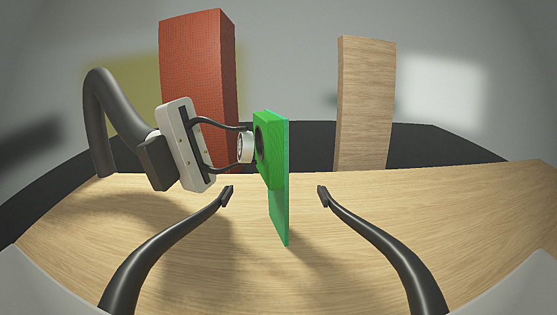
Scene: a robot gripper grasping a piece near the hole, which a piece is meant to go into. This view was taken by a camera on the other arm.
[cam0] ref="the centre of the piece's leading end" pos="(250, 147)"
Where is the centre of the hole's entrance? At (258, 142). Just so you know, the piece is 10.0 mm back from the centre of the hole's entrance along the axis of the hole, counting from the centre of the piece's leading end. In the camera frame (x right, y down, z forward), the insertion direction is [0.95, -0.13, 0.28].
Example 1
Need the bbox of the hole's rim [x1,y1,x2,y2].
[255, 127, 262, 158]
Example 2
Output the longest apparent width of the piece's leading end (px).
32
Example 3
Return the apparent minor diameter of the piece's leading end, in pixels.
7
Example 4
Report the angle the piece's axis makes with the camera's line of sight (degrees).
77
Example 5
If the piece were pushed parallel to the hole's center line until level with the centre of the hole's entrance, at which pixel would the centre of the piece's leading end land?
(258, 146)
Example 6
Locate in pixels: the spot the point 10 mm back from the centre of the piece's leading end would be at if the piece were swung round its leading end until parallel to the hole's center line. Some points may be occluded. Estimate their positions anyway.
(241, 148)
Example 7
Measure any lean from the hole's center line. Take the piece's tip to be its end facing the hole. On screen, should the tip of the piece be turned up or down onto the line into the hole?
up
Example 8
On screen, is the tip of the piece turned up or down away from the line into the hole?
down
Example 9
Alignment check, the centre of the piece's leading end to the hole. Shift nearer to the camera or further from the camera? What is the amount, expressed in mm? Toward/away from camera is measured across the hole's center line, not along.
Hard to tell from this view: somewhere between 8 mm nearer and 16 mm further. A closer look or another angle would help.
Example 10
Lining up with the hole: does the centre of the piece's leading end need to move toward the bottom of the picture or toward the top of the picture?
up
